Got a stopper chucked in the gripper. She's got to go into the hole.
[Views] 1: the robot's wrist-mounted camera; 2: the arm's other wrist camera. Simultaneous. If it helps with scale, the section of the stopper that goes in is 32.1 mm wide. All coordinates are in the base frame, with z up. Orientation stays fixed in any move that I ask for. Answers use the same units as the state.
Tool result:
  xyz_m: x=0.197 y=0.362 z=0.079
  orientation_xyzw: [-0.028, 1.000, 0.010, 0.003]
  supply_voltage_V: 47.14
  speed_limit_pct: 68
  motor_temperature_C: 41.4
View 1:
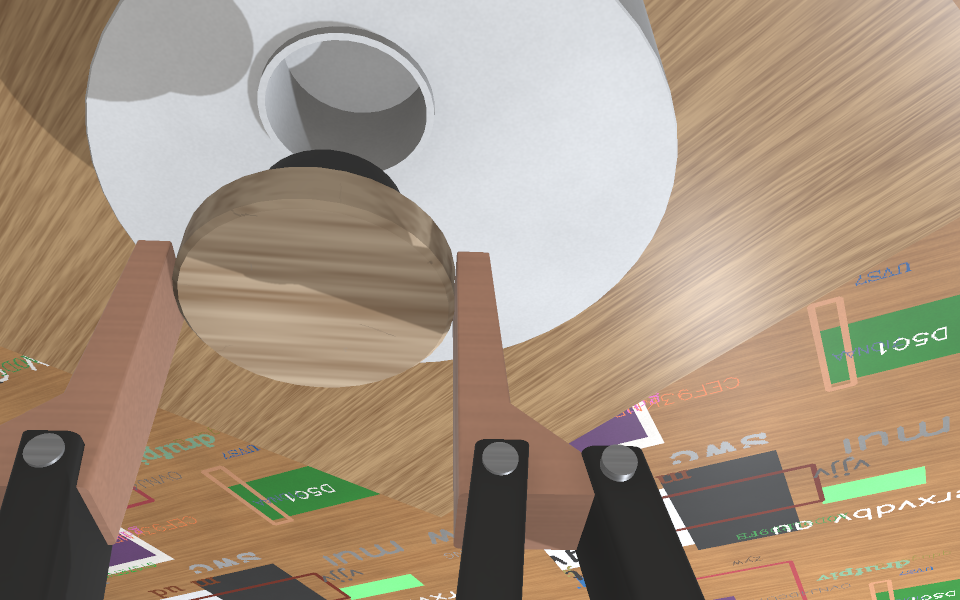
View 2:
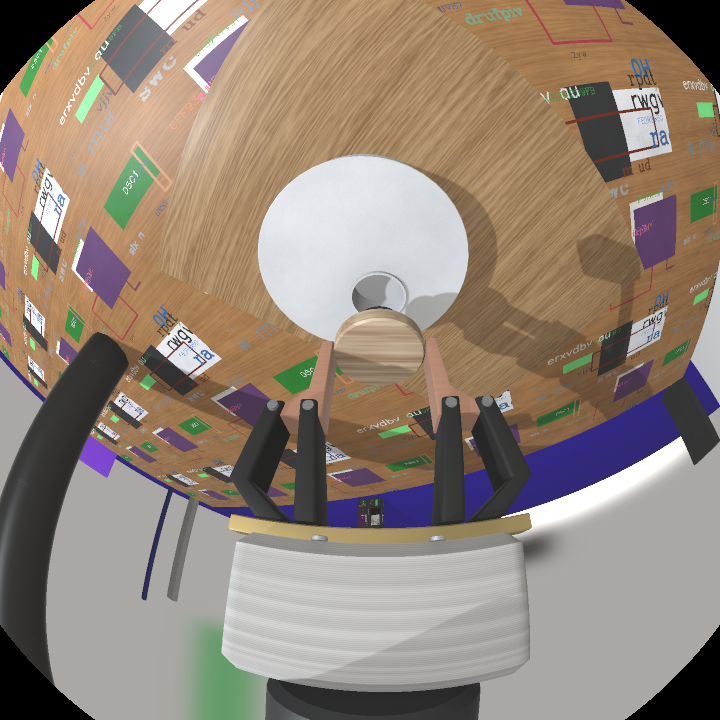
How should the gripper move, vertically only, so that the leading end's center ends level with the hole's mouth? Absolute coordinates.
x=0.197 y=0.362 z=0.049

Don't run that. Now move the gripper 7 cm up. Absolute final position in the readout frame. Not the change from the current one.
x=0.197 y=0.362 z=0.149
